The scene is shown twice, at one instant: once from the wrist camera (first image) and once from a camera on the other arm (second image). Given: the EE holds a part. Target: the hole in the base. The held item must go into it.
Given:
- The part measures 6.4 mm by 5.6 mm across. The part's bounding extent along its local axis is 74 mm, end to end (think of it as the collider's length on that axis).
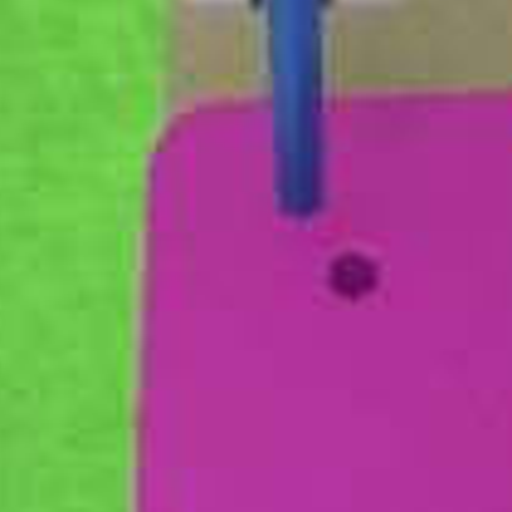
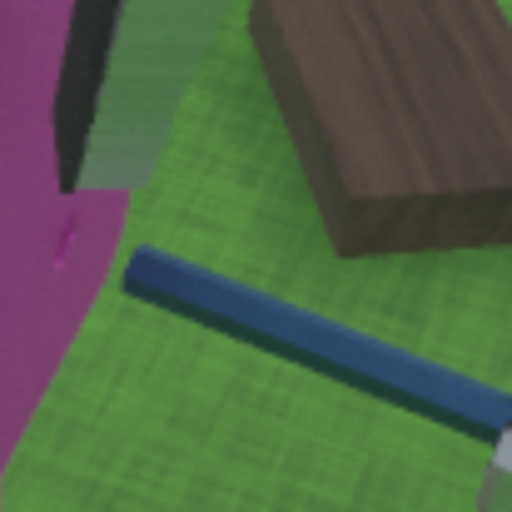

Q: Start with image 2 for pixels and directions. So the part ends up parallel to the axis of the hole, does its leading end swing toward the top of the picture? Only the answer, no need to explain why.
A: No
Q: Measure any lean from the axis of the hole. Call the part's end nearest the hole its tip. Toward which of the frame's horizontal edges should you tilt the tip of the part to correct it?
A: Toward the bottom edge
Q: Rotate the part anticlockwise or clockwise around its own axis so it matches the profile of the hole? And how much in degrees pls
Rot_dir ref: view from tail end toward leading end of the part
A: 3 degrees clockwise
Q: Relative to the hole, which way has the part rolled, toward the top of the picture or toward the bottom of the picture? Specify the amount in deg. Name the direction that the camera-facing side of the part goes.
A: 3 degrees down
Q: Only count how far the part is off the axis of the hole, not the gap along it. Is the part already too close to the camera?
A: No
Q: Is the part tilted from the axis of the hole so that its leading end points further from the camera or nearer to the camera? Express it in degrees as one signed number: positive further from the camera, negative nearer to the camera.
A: -1
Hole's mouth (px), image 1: (352,271)
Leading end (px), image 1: (300,198)
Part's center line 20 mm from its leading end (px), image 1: (297,117)
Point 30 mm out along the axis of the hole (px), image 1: (341,172)
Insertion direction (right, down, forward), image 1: [0.00, 0.45, 0.89]
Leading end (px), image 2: (130,266)
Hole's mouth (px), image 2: (66,239)
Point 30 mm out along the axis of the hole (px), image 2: (316,318)
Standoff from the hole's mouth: 6.3 mm
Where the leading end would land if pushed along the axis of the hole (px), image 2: (80,251)
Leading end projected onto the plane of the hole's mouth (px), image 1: (303,218)
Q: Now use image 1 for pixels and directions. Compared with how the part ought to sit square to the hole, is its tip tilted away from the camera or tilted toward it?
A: Toward it
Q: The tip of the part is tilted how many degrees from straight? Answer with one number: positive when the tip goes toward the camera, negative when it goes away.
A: +3°
